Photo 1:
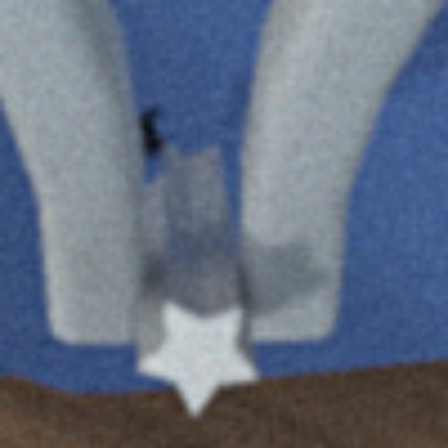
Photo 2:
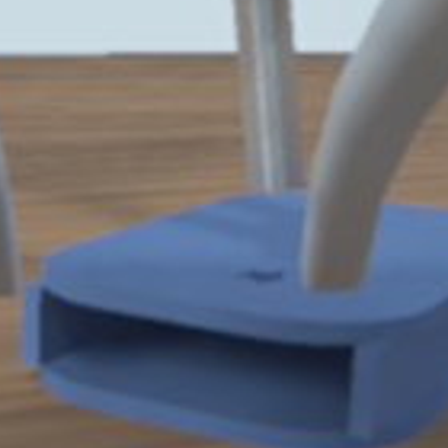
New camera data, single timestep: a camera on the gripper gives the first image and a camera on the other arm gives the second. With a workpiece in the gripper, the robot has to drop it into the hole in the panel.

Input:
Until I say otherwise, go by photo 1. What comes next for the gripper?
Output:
Swing the workpiece's tail end 15.4 deg right, pivoting on its tip. Roll it 5.4 deg counterclockwise, as seen from its tail end. Shift the workpiece 1.5 mm left and 0.8 mm up in the image. Then guide it straight in.
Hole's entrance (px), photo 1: (135, 143)
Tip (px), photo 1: (187, 179)
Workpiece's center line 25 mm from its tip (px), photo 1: (192, 245)
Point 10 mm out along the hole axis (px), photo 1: (163, 165)
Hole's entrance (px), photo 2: (264, 275)
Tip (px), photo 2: (278, 185)
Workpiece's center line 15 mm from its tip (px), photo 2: (270, 84)
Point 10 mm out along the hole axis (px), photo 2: (268, 207)
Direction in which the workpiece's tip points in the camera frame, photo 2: [0.12, 0.90, 0.43]
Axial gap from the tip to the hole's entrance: 13.2 mm
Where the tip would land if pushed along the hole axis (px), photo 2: (273, 274)
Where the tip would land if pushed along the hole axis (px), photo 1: (150, 150)
